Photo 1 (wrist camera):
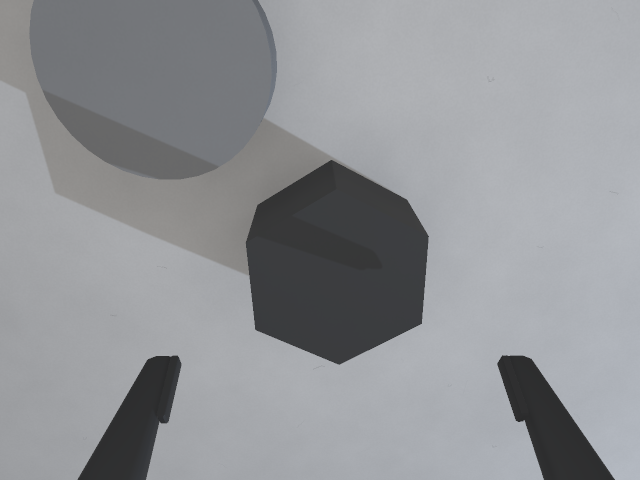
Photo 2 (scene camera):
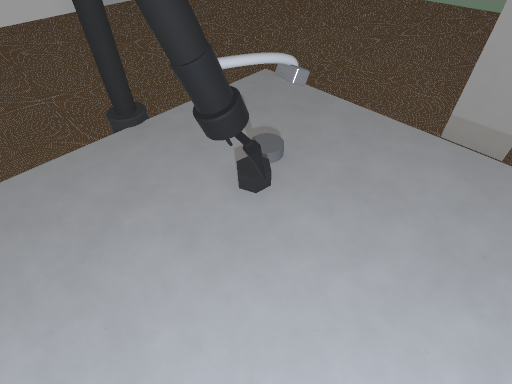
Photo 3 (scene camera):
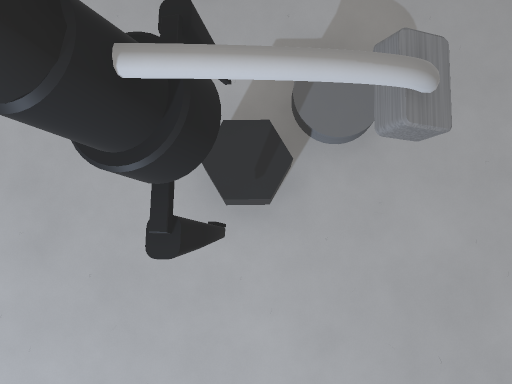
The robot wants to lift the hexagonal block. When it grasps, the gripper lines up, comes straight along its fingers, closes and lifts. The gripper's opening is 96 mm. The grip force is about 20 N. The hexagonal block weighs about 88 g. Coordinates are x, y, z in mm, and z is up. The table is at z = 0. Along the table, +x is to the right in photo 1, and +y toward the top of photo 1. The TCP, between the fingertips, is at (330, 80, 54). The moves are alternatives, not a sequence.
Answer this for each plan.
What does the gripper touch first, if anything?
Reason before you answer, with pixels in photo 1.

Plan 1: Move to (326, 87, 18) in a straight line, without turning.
Path of the gripper's tip: (341, 359) to (322, 281)
Height above the table: 54 mm to 18 mm
Nothing is in the way.
Answer: Nothing

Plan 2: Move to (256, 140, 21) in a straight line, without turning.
Path of the gripper's tip: (341, 359) to (98, 137)
Height above the table: 54 mm to 21 mm
After 58 mm, a finger hits the hexagonal block at (357, 236).
Answer: The hexagonal block
